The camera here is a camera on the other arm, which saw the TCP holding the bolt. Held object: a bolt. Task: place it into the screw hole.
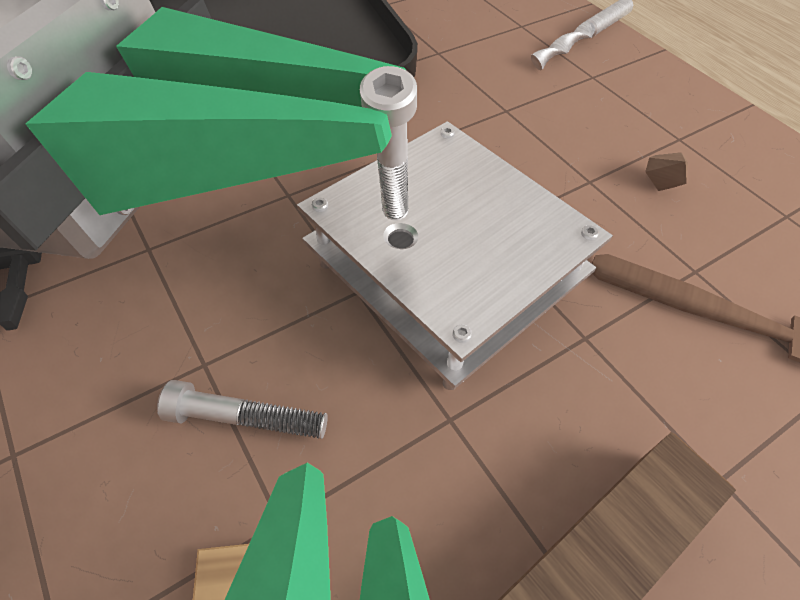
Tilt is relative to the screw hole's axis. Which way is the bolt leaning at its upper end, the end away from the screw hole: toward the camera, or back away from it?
Toward the camera
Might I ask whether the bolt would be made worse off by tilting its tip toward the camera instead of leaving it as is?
No
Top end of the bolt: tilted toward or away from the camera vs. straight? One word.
toward
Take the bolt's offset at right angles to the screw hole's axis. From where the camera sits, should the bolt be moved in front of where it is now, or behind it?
behind
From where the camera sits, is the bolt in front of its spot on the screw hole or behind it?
in front
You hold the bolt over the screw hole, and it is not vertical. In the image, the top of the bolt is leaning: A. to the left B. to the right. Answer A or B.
A
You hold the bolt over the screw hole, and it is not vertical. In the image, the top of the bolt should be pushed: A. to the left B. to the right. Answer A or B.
B
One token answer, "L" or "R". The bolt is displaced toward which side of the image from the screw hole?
L
